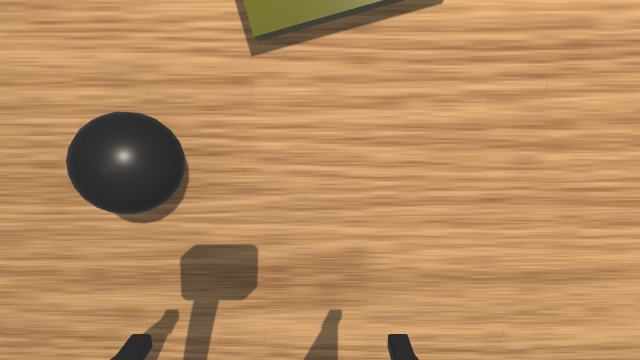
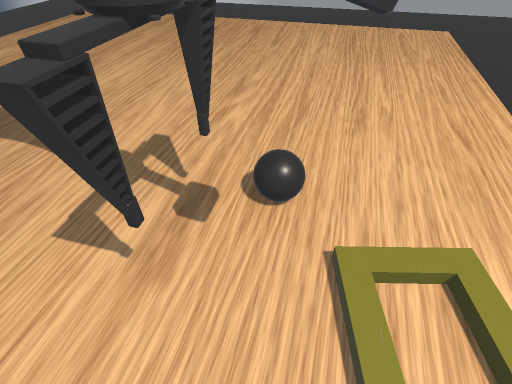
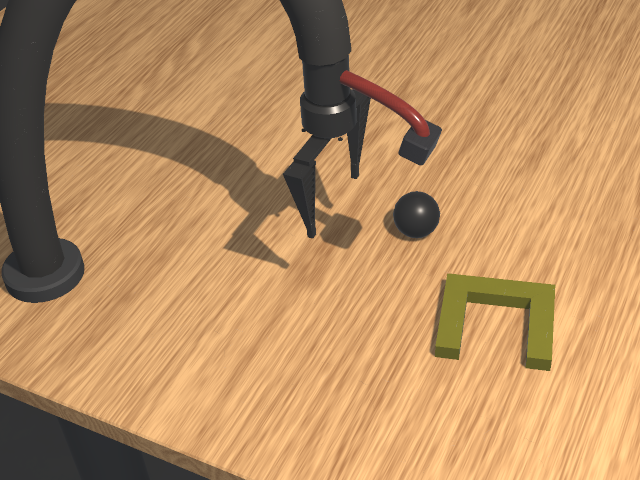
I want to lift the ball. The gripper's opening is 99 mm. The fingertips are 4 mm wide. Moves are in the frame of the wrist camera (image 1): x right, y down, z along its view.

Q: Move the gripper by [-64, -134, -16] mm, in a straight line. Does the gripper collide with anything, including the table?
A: No.
